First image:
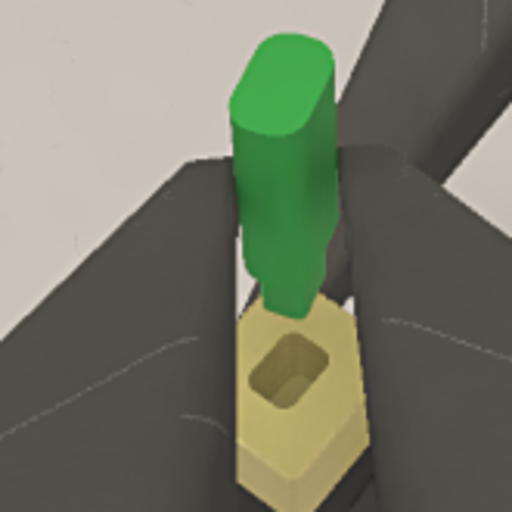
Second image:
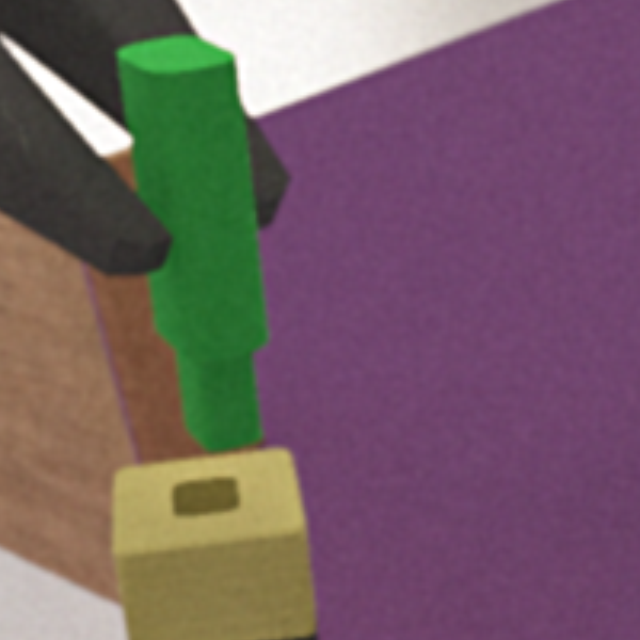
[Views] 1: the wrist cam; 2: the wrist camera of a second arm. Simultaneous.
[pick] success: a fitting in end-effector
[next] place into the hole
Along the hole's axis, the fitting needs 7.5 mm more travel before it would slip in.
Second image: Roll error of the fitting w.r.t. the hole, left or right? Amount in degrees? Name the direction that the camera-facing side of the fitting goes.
right, 18°
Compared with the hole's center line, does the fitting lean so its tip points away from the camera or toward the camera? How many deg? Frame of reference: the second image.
away, 2°
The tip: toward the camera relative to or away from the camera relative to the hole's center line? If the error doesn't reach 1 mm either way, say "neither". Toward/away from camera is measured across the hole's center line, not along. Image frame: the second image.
toward
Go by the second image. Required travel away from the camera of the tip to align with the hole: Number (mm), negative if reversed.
+5
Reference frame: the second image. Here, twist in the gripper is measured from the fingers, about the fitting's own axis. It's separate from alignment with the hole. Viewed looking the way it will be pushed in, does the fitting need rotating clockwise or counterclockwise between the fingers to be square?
counterclockwise
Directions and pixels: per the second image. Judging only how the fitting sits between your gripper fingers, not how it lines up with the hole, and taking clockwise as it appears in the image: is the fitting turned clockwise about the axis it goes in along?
Yes
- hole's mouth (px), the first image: [288, 369]
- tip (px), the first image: [294, 289]
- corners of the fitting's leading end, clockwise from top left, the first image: [284, 255], [329, 268], [304, 324], [258, 310]
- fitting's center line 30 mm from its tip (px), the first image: [283, 102]
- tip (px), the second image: [223, 434]
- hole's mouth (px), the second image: [205, 496]
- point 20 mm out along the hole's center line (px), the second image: [177, 283]
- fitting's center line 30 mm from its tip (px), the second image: [181, 89]
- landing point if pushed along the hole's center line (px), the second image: [233, 513]
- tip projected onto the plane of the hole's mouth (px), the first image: [298, 327]
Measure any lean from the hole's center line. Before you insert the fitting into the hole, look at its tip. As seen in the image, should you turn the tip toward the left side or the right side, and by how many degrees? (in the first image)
The right side, 2 degrees
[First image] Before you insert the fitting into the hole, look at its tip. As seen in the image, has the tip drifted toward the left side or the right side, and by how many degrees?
The left side, 2 degrees
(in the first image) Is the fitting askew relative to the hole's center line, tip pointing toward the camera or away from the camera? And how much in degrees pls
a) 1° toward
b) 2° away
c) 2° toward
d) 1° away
c
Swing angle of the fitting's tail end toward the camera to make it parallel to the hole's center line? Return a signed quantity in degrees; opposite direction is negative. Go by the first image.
+2
